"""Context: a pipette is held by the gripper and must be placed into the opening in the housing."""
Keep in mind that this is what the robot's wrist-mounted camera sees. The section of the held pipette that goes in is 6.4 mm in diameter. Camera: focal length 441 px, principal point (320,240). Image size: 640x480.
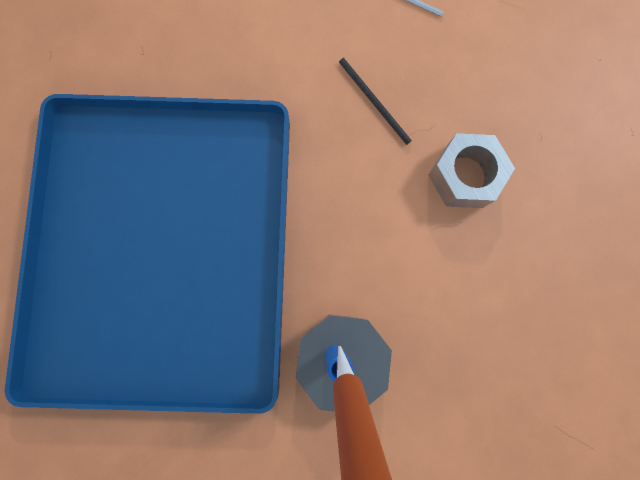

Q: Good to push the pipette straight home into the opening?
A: No. Tilt the pipette's back end 8° toward the top of the picture, pivoting on its tip. Move the pipette 0.7 mm to the right and 9.7 mm toward the bottom of the picture. Then guide it straight in.
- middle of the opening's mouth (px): (340,370)
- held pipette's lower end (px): (339,347)
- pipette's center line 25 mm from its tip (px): (343,364)
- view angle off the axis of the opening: 9°
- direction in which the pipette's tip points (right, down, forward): [0.00, 0.01, 1.00]
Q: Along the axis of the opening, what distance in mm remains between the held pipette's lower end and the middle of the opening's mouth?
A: Hard to tell when looking along the axis: about 0 to 15 mm. A look from the side would help.
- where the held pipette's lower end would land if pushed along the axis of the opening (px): (338,345)
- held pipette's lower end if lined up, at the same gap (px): (341,372)
